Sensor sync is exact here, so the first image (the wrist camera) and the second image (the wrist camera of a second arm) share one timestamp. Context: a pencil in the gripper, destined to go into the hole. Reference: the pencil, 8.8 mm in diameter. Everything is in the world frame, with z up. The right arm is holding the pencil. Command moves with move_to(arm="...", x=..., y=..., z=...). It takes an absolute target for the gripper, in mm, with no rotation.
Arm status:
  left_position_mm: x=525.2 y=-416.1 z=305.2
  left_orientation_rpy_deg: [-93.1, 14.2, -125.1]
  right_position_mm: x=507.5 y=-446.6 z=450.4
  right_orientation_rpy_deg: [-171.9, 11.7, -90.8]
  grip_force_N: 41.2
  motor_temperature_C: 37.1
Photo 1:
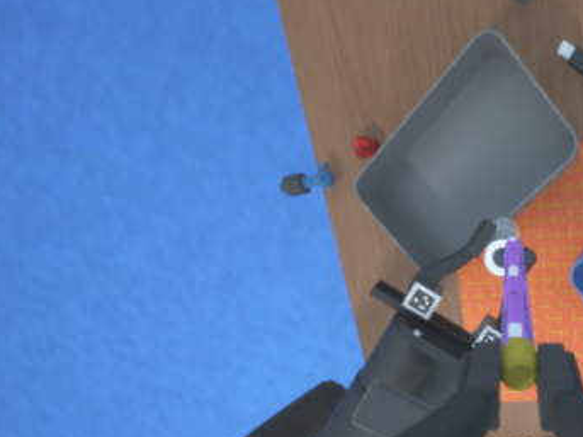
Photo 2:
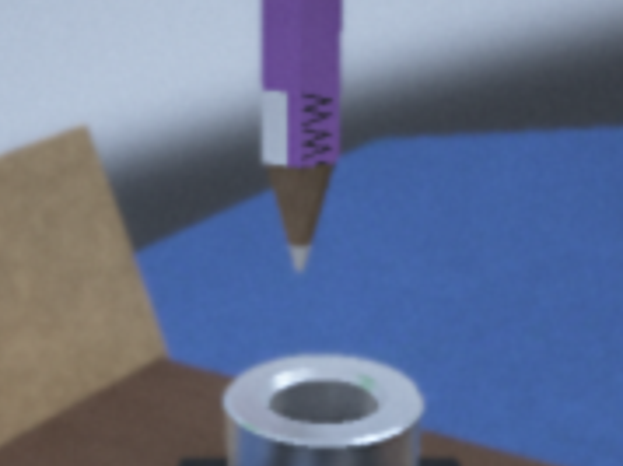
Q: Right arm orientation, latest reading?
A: [-171.9, 11.7, -90.8]
